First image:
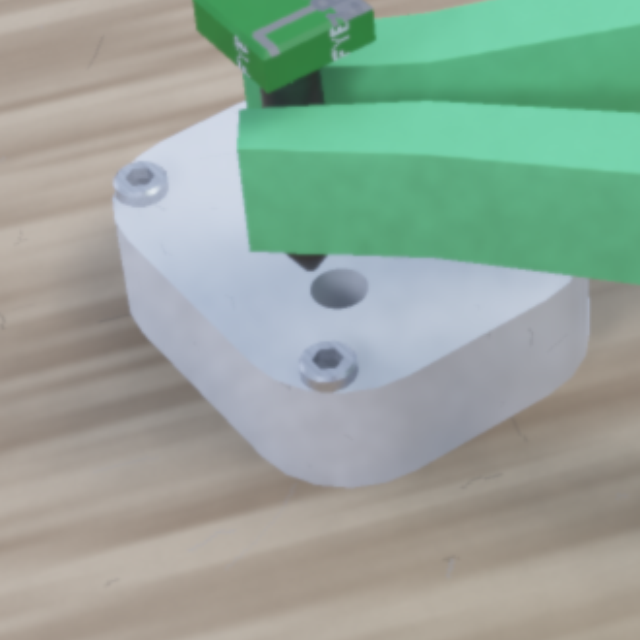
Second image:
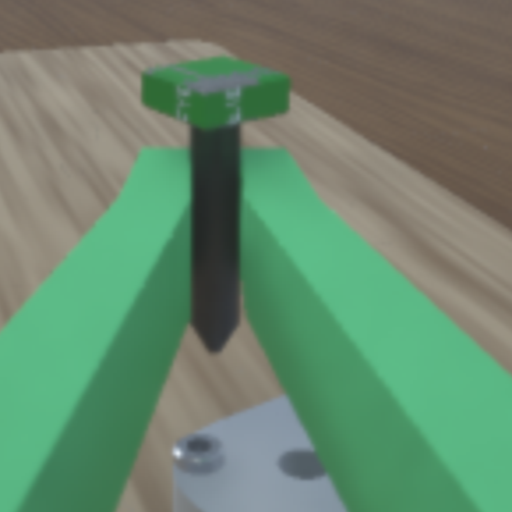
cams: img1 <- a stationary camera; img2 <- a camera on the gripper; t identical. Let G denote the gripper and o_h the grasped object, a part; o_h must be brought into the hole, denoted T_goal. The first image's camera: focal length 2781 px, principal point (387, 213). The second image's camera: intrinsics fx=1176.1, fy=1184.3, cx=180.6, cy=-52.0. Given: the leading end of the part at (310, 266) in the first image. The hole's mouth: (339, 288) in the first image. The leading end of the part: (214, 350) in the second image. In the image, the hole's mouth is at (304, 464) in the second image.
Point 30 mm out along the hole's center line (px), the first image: (316, 62)
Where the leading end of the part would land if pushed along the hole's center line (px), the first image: (320, 359)
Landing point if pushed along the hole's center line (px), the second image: (214, 456)

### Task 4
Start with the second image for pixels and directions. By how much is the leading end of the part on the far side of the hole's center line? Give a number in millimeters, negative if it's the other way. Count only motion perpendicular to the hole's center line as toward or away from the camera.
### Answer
1.0
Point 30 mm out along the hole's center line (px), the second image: (307, 212)
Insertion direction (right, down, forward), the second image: [0.00, 0.99, 0.13]
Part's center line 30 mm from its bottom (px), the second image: (215, 95)
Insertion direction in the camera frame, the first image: [0.06, 0.75, 0.66]
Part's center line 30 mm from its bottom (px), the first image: (284, 23)
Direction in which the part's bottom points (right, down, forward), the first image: [0.06, 0.75, 0.66]
